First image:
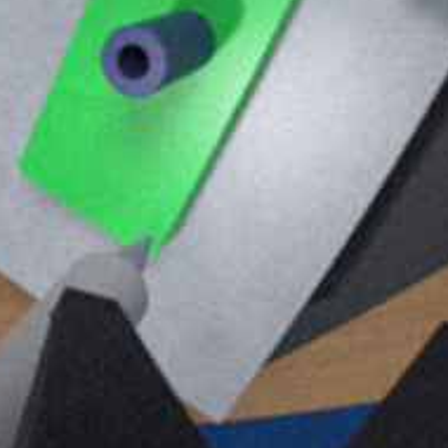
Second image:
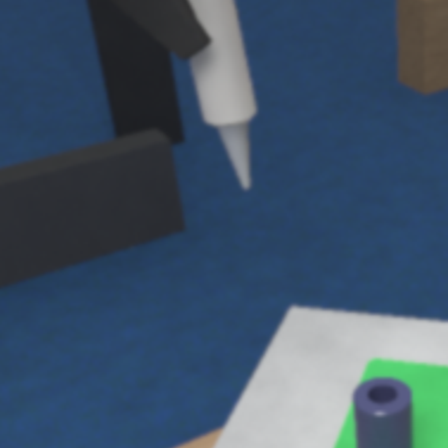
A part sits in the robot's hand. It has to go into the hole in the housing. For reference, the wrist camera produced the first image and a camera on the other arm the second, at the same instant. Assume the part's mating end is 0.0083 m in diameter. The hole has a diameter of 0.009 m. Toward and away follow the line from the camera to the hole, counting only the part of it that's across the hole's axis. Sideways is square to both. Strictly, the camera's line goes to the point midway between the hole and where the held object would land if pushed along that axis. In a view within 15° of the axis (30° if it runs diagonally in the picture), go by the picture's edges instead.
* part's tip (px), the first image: (148, 238)
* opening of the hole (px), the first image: (133, 61)
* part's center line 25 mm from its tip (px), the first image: (94, 308)
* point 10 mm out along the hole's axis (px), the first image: (115, 68)
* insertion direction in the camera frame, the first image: [0.49, -0.19, 0.85]
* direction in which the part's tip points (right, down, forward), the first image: [0.41, -0.25, 0.88]
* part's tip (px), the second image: (246, 186)
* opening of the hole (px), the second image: (382, 394)
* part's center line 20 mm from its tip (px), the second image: (230, 114)
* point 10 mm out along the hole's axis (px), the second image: (381, 367)
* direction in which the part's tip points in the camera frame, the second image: [0.10, 0.83, 0.55]
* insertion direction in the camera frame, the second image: [0.01, 0.82, 0.58]
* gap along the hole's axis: 63 mm
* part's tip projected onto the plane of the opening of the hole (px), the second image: (271, 375)
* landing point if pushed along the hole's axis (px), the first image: (252, 145)

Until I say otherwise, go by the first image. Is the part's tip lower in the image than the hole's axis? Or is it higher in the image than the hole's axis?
lower

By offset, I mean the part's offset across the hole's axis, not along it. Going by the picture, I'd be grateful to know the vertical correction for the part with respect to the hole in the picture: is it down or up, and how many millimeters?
Up, 32 mm

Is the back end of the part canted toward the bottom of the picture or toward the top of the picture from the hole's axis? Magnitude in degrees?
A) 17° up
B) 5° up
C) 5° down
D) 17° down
C

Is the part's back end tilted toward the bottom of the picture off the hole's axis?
yes

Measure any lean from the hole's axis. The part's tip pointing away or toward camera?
away

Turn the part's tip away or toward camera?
toward

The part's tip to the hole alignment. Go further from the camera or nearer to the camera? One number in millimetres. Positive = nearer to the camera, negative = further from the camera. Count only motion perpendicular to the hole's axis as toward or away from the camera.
-16

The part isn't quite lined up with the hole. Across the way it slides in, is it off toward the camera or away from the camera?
toward

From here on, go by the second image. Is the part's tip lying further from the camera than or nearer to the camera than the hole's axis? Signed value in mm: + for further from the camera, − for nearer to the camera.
14

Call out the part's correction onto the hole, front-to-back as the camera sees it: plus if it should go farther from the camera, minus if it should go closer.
-14 mm

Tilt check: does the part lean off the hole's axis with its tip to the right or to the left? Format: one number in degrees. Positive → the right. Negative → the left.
5

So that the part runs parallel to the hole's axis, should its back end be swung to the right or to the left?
right
